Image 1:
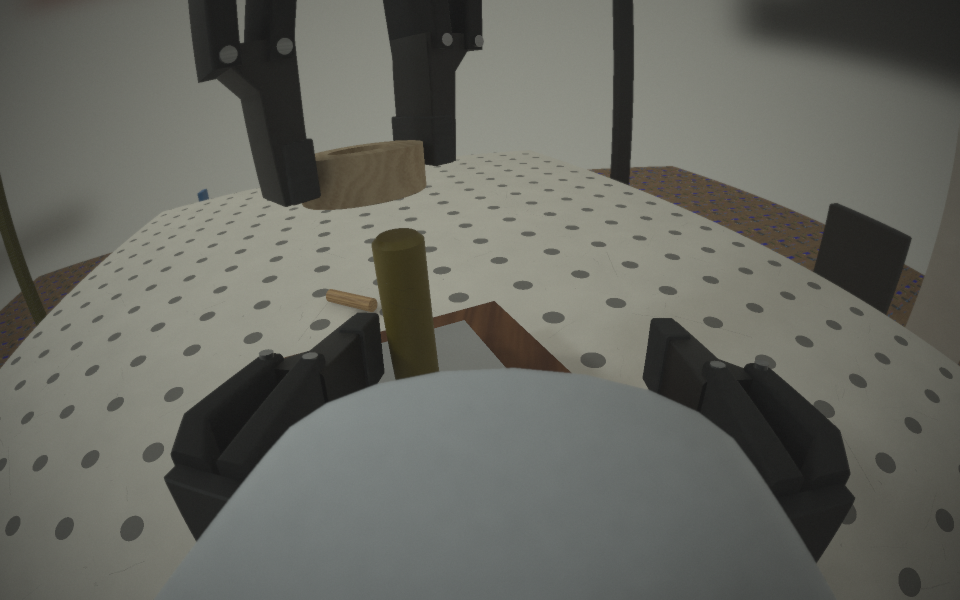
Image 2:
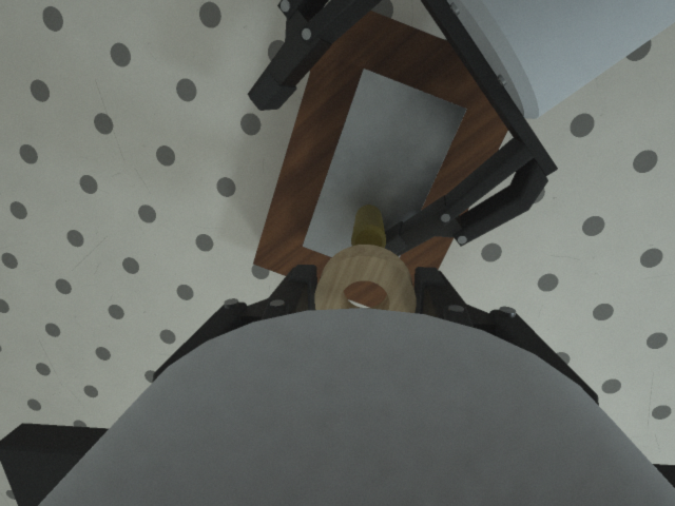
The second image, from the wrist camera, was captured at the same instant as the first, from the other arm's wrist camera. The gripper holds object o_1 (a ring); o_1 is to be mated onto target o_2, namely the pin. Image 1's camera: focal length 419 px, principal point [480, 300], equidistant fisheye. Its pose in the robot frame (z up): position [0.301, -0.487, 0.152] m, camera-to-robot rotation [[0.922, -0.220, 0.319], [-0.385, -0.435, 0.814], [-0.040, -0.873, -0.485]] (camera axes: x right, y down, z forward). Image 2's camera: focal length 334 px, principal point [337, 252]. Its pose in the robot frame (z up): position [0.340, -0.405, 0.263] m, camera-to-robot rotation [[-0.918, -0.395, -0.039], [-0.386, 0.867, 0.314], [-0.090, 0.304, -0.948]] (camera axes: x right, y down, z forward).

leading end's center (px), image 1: [364, 193]
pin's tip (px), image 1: [397, 234]
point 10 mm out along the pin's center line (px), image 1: [393, 204]
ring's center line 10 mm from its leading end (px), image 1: [360, 164]
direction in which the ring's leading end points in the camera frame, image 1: [0.05, 0.89, 0.45]
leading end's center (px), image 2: [365, 287]
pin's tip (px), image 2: [368, 242]
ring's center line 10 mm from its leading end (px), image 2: [364, 297]
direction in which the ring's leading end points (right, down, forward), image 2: [0.11, -0.34, 0.94]
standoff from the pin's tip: 11 mm
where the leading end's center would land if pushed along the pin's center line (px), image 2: [365, 278]
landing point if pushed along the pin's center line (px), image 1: [368, 223]
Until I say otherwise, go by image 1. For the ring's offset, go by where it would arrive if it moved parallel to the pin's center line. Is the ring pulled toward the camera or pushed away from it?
pushed
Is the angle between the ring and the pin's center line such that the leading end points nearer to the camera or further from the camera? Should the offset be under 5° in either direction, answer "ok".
ok
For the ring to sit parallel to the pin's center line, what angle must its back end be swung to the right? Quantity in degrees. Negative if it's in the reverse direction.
0
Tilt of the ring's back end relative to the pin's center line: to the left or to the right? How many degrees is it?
0°
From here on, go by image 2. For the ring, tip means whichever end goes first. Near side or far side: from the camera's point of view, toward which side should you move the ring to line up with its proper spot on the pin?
Near side
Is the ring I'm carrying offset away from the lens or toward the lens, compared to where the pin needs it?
It's offset away from the lens.
